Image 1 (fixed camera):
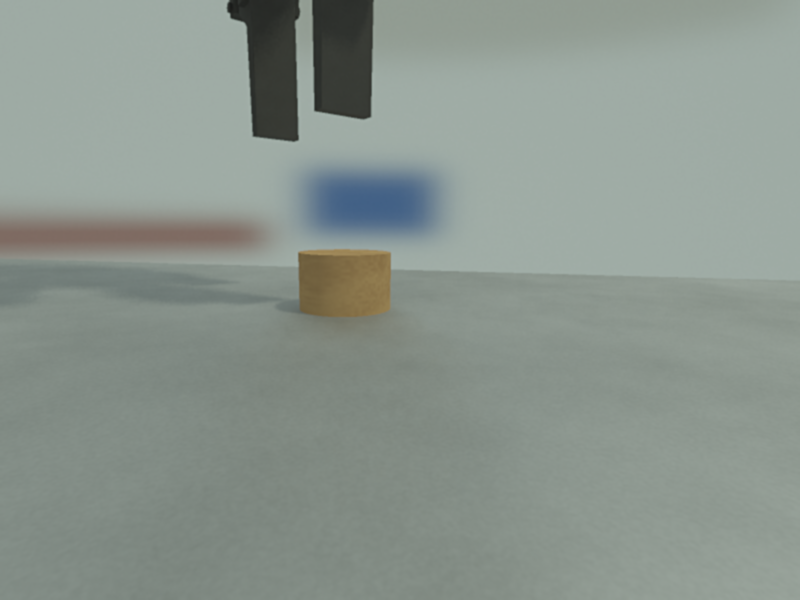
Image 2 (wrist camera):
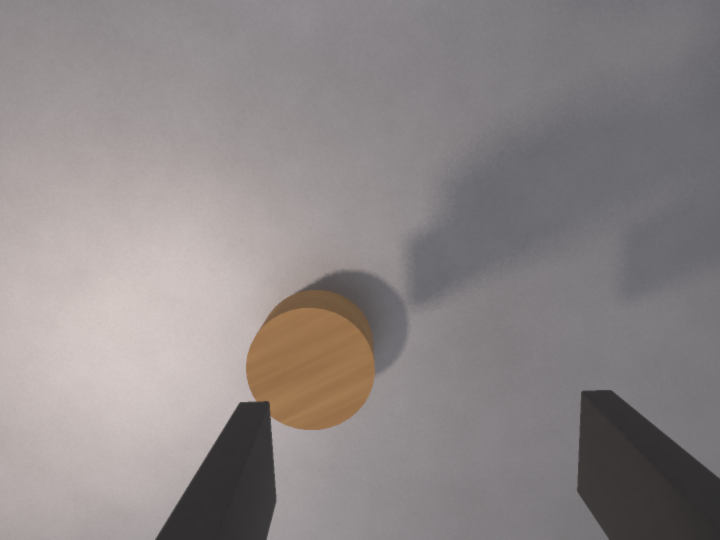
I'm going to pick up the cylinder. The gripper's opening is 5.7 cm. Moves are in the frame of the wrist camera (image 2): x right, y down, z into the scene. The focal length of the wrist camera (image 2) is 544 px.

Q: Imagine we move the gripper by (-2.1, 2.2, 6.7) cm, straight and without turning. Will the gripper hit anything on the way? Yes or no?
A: No

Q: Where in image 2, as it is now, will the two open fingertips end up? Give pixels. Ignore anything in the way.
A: (239, 449) and (423, 443)
